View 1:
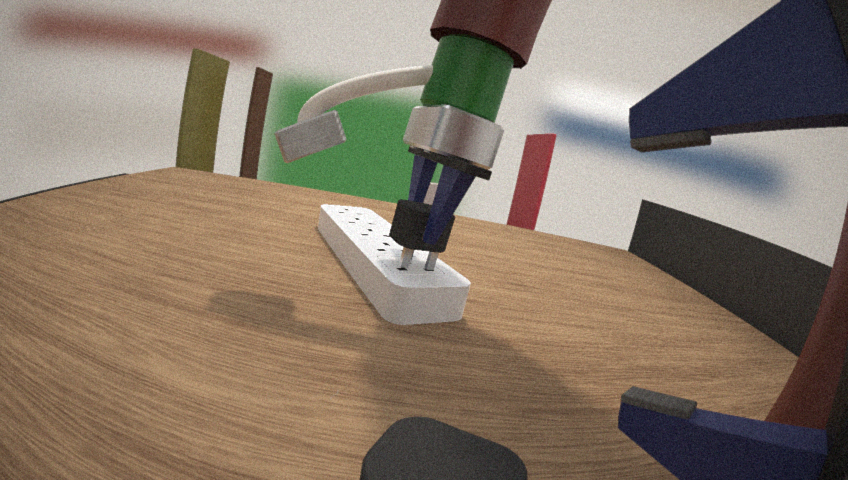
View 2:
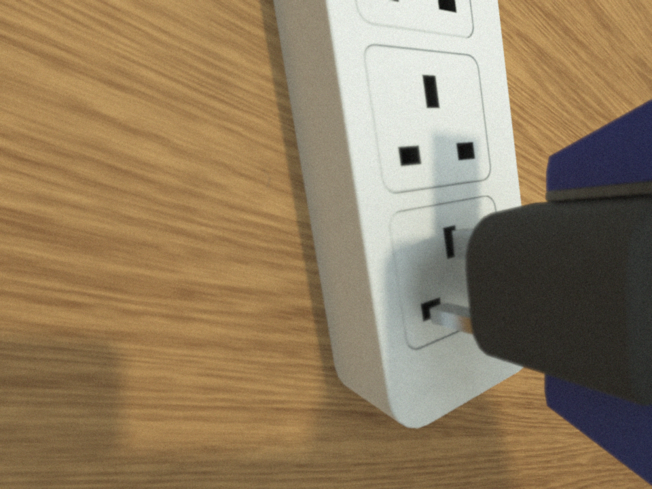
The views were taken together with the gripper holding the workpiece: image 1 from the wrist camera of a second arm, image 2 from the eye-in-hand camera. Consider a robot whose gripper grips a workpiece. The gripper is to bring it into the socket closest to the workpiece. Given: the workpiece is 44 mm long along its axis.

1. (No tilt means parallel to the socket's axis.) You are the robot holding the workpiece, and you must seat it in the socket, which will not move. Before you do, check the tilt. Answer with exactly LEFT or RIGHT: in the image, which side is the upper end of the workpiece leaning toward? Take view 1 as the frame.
RIGHT

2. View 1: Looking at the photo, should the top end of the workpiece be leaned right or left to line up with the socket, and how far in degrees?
Left, 5°

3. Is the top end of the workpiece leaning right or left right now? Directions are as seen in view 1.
Right
